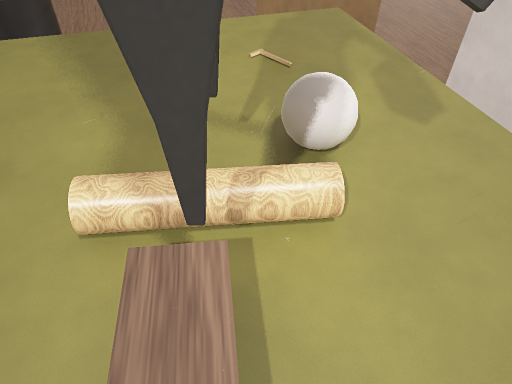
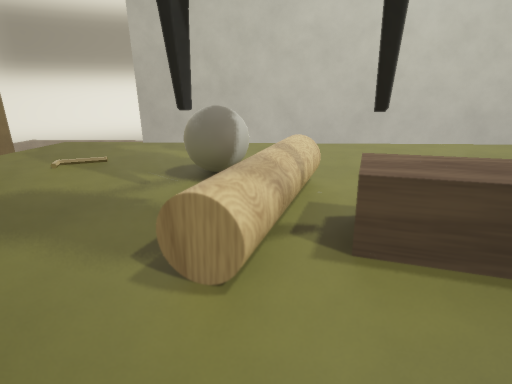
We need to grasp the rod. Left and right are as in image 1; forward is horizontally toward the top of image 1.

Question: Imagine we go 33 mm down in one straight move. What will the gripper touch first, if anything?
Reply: The wooden block
